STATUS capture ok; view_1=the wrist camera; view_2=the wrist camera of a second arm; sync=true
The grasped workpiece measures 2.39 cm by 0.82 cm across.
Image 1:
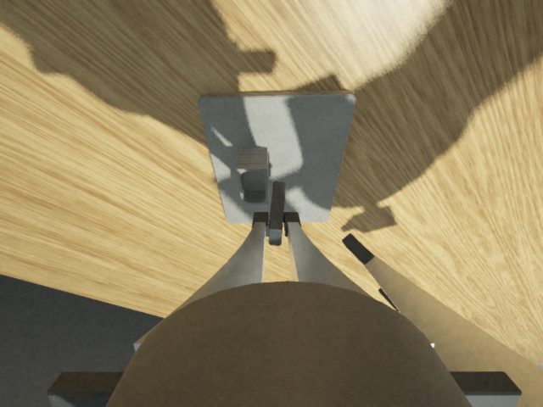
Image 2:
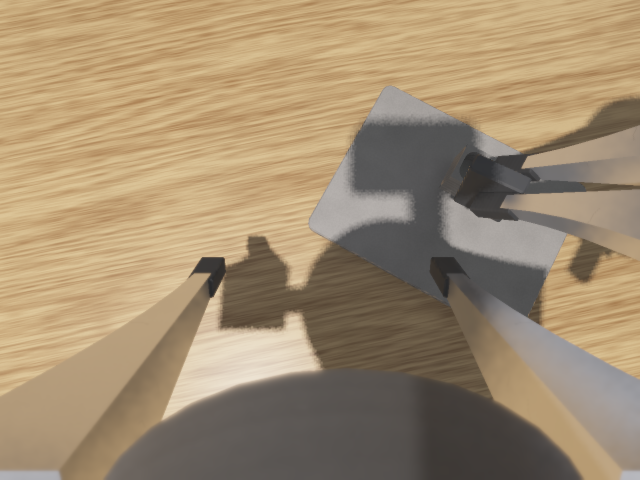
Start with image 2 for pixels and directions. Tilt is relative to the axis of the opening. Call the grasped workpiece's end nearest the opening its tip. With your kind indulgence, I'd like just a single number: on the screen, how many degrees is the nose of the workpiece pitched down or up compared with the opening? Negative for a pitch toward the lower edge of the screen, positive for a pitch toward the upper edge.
-10°
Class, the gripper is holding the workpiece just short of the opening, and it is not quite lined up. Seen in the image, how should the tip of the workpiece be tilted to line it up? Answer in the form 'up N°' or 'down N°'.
up 10°
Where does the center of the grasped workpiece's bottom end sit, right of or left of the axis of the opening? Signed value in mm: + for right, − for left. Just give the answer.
-8
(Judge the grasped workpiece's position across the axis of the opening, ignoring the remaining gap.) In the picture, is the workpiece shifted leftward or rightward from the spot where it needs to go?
It's shifted leftward.
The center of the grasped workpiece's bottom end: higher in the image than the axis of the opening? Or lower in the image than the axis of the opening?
Lower
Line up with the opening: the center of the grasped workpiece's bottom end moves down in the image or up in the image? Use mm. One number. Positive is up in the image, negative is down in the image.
+15
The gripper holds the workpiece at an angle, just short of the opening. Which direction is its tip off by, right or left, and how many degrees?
Right, 6 degrees
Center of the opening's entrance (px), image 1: (253, 188)
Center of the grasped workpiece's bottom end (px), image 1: (279, 191)
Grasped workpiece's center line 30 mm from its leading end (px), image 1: (275, 232)
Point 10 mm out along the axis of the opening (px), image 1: (253, 199)
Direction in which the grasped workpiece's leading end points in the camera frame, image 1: [0.09, -0.86, 0.51]
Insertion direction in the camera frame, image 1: [0.00, -0.76, 0.65]
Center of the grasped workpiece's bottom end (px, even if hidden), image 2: (479, 205)
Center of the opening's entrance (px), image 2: (491, 176)
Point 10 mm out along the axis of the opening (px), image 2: (499, 170)
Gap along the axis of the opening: 3 mm
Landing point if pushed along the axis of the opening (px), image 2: (476, 206)
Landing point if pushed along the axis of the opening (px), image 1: (279, 187)
